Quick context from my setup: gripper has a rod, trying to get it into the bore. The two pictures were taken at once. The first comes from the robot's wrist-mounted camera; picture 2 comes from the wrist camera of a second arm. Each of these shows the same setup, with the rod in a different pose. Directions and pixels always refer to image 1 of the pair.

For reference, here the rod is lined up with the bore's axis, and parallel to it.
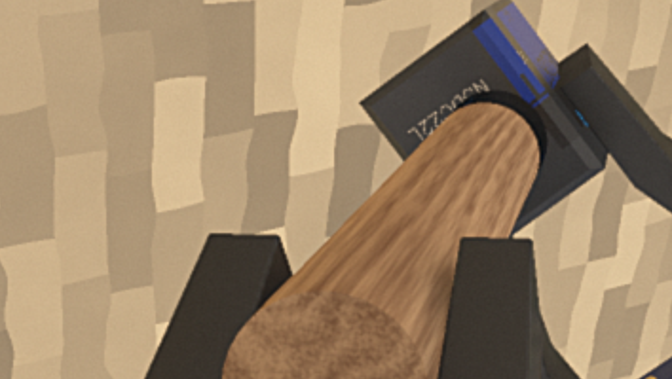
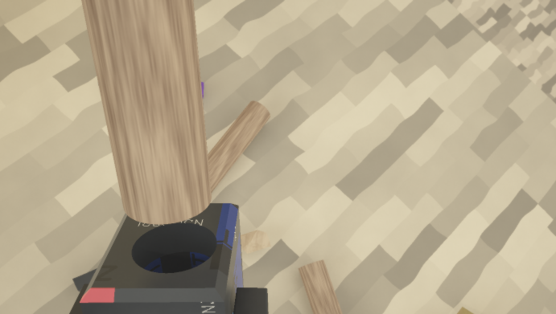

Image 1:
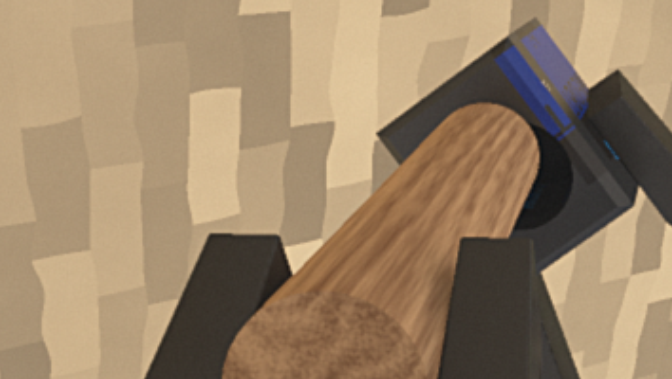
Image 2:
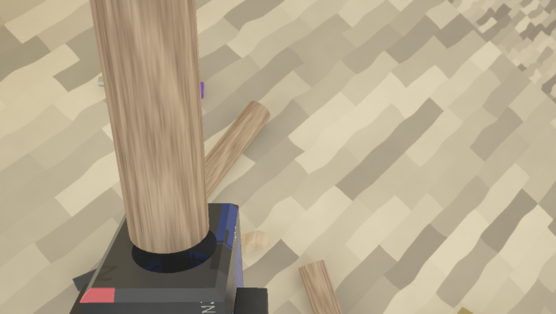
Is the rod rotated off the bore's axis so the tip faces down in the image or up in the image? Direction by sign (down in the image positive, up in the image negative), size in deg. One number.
0

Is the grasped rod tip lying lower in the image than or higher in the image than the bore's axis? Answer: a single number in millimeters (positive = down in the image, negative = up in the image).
-4.1

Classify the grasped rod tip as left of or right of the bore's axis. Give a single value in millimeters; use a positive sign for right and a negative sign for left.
-6.4
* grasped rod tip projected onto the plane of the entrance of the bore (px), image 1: (485, 155)

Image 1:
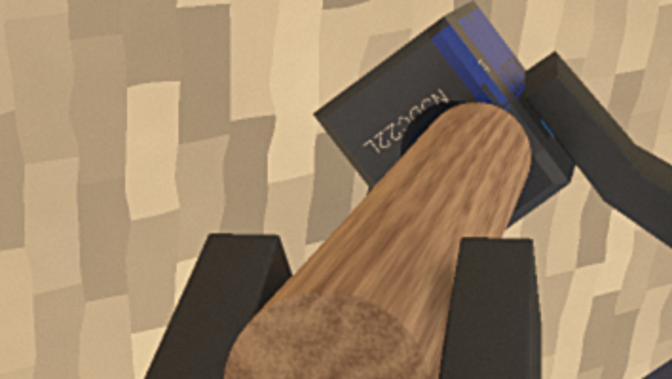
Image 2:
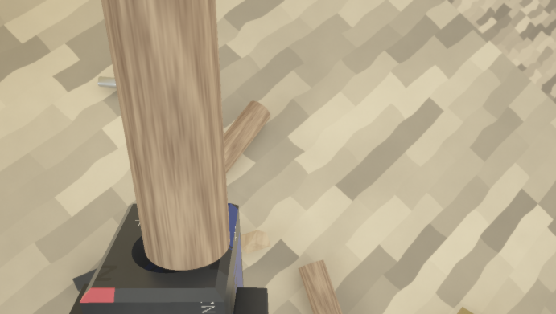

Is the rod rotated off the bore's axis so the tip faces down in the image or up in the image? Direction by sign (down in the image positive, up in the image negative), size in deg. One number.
0

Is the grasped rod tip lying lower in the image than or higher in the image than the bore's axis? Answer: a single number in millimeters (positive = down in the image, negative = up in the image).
-0.4

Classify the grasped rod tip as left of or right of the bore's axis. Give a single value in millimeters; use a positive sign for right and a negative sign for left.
4.9
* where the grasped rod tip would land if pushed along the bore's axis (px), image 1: (479, 152)

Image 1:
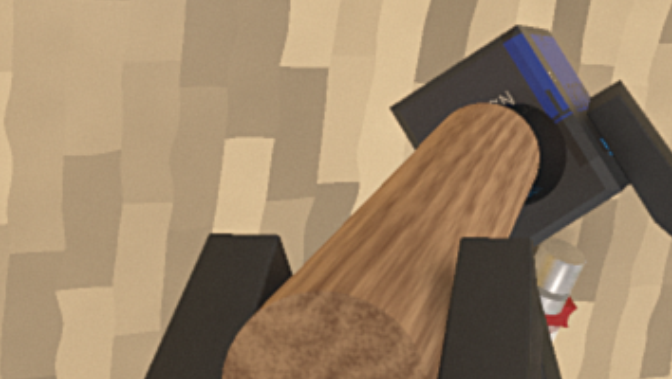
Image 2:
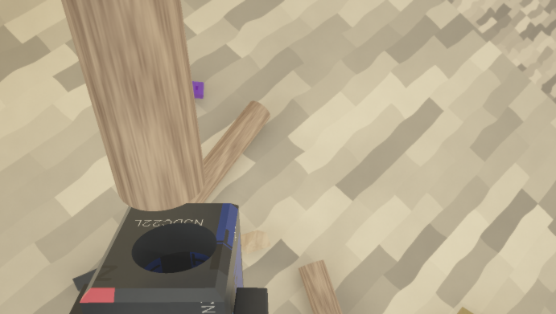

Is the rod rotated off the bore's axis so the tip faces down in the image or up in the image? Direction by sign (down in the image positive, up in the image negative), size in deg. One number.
-8

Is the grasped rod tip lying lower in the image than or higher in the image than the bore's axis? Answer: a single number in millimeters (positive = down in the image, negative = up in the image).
-1.0

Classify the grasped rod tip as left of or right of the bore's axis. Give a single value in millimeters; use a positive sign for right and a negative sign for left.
-2.3
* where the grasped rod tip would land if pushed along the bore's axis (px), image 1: (504, 149)

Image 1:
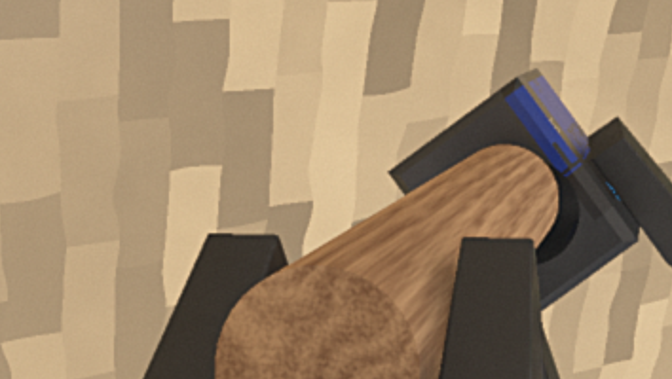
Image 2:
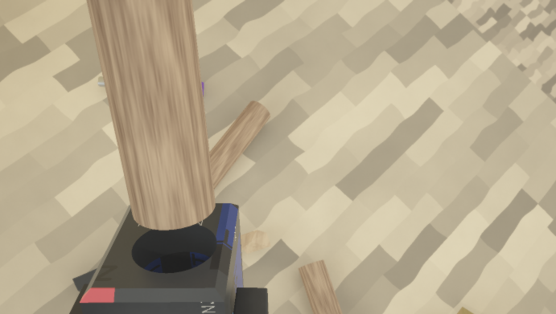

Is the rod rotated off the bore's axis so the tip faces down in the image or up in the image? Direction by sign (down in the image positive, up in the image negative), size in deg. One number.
0

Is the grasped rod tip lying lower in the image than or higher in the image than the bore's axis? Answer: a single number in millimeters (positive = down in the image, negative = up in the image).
-4.2

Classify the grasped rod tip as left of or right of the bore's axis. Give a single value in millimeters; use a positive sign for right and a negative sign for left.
-3.2
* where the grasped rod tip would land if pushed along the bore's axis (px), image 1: (510, 191)
